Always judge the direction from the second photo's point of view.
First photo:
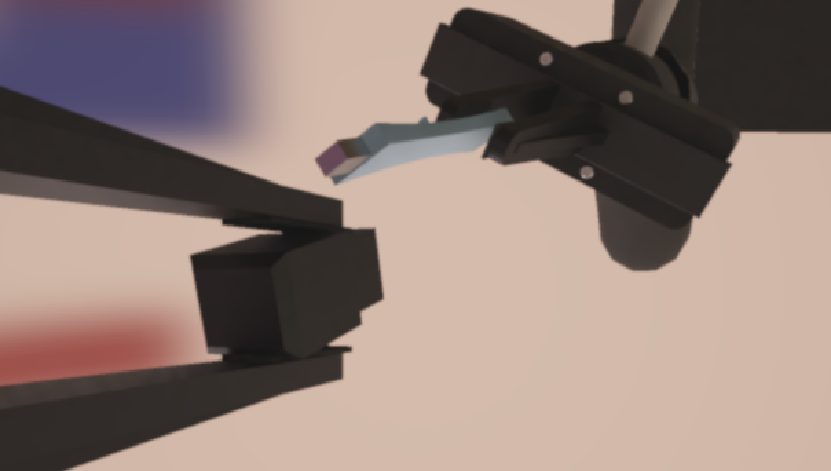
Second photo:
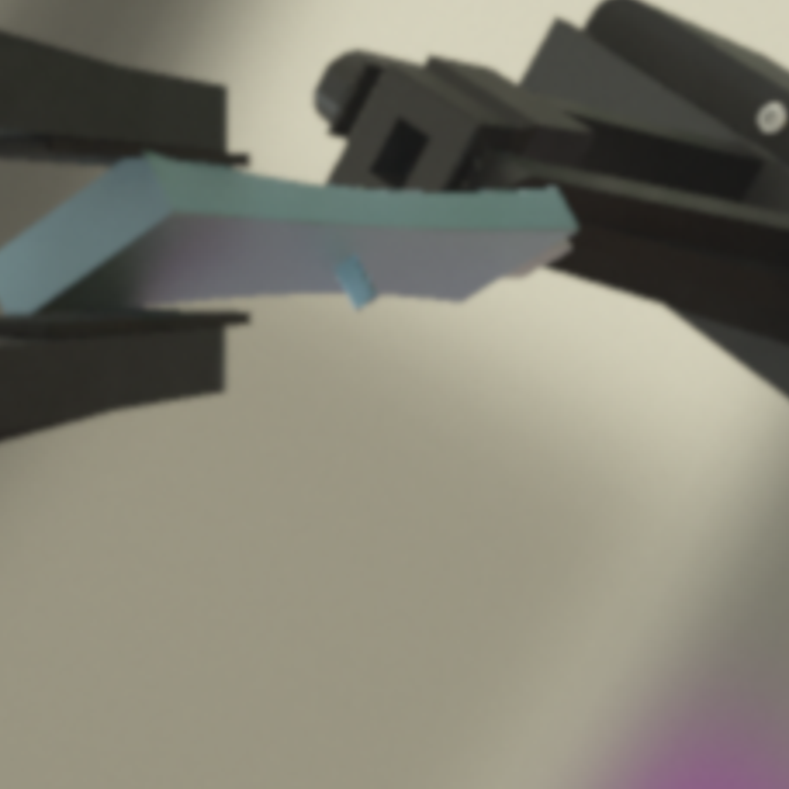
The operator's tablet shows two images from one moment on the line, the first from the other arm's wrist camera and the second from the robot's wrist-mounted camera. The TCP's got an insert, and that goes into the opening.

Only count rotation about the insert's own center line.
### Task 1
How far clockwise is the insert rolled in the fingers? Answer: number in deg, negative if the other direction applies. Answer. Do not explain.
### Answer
-31
